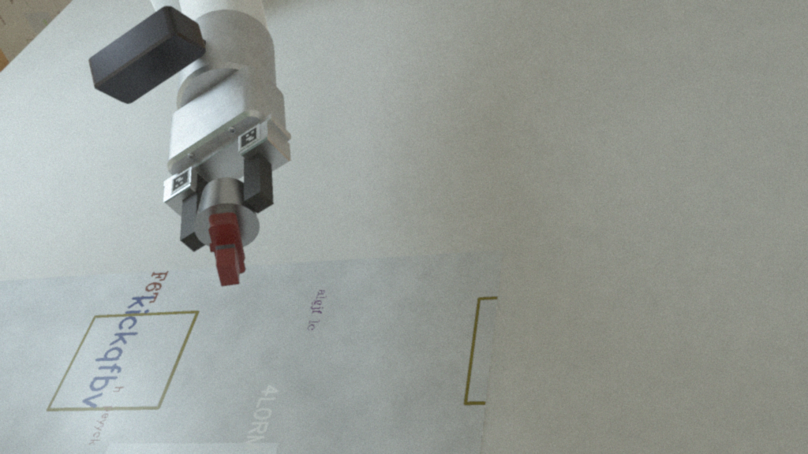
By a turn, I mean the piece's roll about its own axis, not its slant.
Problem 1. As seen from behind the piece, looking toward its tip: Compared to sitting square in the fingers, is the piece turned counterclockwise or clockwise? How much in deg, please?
30 degrees counterclockwise
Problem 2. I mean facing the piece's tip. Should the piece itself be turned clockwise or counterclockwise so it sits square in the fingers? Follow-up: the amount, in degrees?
30 degrees counterclockwise
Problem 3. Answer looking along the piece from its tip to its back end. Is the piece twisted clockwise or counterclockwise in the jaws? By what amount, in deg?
30 degrees clockwise
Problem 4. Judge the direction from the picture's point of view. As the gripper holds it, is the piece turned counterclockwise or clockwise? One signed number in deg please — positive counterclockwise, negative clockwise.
-30
